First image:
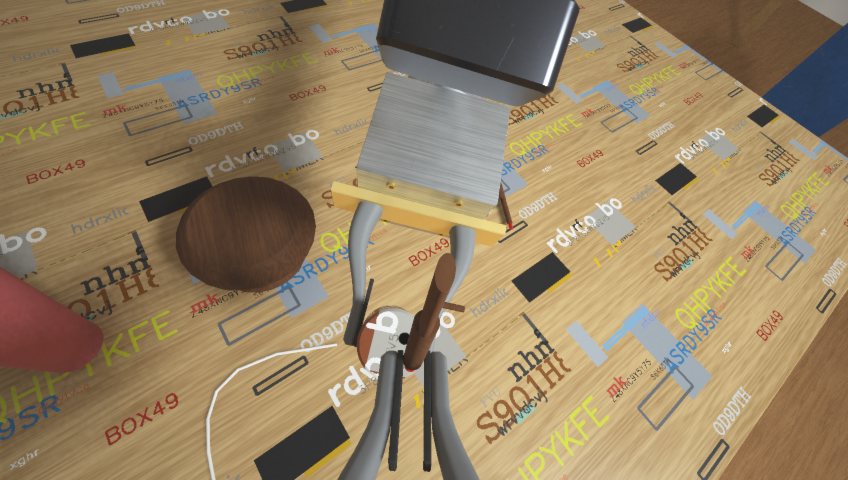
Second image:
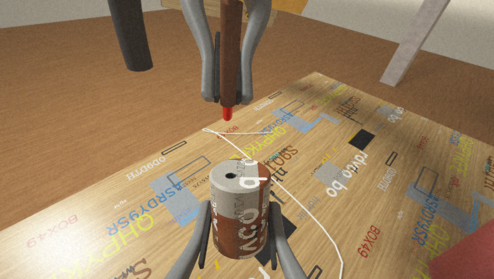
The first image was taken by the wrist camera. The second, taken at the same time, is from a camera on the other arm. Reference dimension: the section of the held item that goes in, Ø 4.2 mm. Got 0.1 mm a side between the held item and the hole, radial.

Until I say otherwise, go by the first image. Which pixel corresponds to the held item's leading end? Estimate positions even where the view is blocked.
[410, 366]

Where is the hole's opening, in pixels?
[404, 338]

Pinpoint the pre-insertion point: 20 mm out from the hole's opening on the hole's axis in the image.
[408, 345]

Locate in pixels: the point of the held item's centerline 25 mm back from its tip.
[418, 344]

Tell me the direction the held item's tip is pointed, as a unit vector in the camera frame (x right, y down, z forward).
[-0.12, 0.54, 0.83]

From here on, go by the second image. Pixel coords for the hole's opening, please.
[230, 175]

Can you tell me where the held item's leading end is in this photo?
[227, 119]

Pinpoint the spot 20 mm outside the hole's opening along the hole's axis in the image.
[230, 133]

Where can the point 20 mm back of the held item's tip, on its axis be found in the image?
[228, 76]

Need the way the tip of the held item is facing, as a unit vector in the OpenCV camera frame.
[-0.10, 0.68, 0.73]

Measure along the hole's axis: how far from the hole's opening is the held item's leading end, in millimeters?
24 mm

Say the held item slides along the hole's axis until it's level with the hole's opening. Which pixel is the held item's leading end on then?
[228, 168]

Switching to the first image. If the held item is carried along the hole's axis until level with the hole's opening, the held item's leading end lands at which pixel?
[405, 354]

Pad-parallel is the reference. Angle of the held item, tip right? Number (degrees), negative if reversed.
-6

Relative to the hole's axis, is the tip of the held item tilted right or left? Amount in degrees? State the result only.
1° left

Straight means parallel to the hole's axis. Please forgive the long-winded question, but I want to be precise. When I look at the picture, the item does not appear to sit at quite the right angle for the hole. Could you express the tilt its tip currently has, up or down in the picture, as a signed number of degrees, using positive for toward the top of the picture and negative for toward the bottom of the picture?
-24°

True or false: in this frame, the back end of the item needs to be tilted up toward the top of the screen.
False

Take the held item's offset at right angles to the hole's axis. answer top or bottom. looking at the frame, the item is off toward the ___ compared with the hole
bottom

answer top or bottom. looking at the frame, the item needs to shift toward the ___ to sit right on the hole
top
